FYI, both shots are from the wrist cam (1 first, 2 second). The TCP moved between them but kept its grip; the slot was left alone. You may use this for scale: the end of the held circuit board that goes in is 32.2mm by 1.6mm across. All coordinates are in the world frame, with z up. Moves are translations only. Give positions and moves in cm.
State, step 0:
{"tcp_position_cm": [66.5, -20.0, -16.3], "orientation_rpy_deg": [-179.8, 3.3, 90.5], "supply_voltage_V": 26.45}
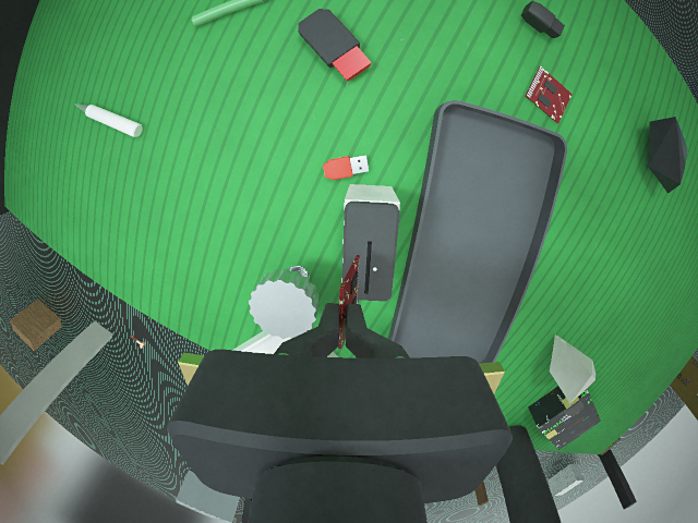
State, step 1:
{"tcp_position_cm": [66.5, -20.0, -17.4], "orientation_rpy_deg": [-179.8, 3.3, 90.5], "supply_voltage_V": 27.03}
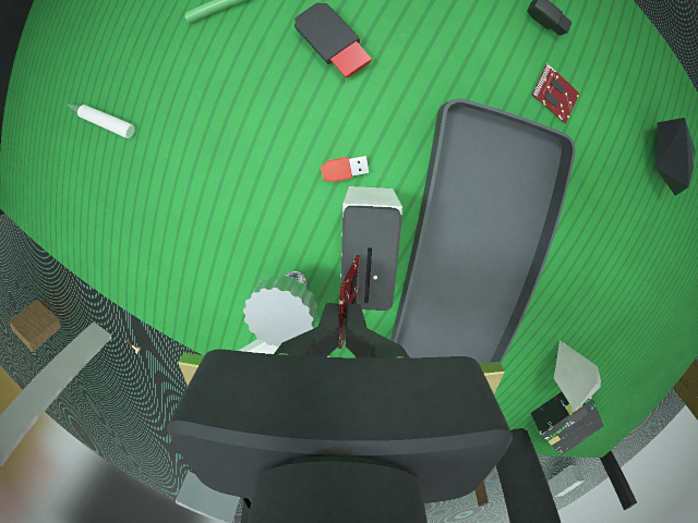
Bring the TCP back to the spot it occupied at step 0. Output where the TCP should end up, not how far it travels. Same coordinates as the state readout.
[66.5, -20.0, -16.3]

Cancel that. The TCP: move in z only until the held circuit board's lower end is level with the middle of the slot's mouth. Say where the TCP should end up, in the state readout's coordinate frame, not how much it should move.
[66.5, -20.0, -17.4]
